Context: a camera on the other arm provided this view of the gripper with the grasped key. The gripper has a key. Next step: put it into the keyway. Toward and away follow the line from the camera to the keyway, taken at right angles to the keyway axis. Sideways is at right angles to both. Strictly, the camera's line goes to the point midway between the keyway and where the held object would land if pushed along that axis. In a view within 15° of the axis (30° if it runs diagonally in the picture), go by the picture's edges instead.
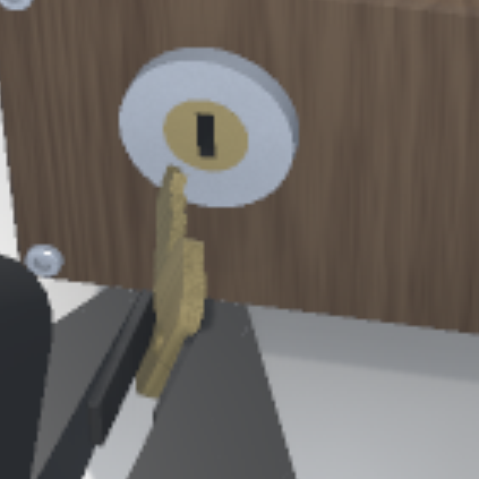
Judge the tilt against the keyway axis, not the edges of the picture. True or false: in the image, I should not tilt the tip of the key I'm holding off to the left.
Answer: True

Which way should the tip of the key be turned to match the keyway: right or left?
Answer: Right

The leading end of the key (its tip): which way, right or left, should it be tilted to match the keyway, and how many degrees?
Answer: Right, 15.3°

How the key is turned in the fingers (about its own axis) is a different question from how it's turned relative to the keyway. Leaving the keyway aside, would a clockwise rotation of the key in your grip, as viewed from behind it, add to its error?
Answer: Yes

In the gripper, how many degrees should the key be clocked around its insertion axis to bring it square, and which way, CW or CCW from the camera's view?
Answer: 23.4° CCW

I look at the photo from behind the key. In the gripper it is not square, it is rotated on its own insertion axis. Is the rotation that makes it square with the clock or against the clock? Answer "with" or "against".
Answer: against

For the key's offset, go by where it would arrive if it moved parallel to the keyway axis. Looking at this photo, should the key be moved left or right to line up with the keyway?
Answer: It should be moved right.

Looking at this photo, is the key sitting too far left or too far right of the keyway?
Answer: It's sitting too far left.

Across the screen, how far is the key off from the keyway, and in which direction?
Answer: 2.2 mm to the left

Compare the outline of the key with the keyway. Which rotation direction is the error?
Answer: Clockwise

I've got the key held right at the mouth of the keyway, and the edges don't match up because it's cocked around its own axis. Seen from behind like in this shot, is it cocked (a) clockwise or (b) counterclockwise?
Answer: a

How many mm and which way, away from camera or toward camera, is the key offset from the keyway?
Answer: 8.4 mm away from the camera.

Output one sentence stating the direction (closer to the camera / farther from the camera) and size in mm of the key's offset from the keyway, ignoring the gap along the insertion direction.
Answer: The key is 8.4 mm farther from the camera.

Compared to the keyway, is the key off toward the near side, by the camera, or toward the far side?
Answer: Toward the far side, 8.4 mm.
